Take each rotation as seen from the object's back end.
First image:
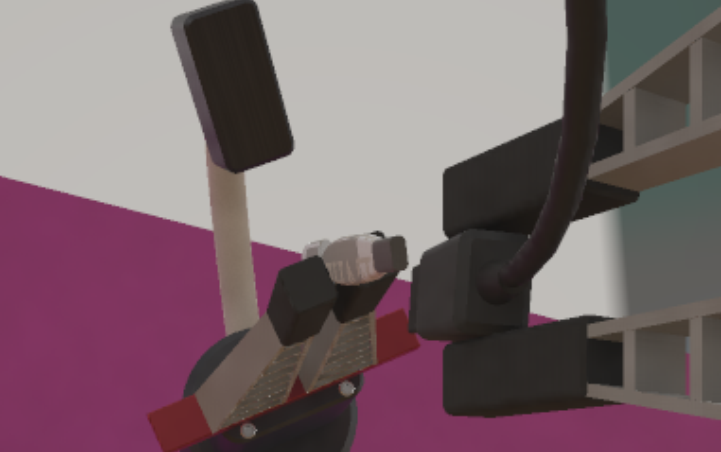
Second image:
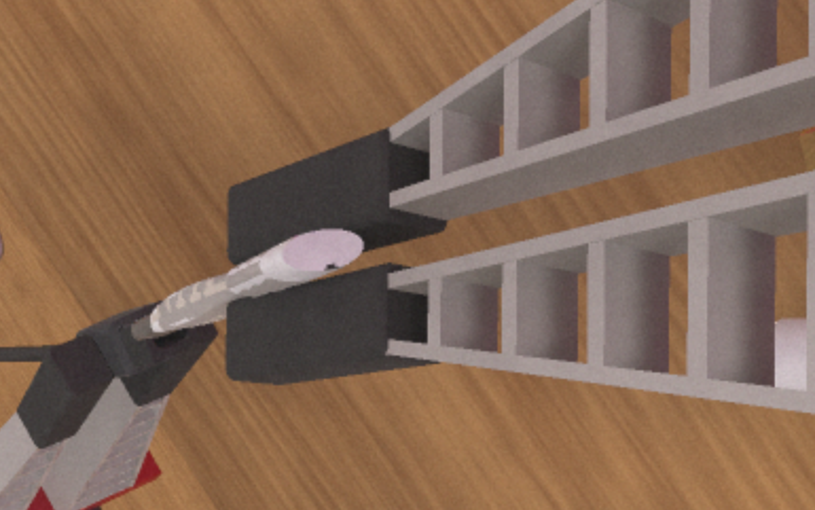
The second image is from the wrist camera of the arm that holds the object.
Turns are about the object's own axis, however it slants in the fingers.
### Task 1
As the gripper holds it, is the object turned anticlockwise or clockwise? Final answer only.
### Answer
anticlockwise
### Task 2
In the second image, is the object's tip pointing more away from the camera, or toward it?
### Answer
away
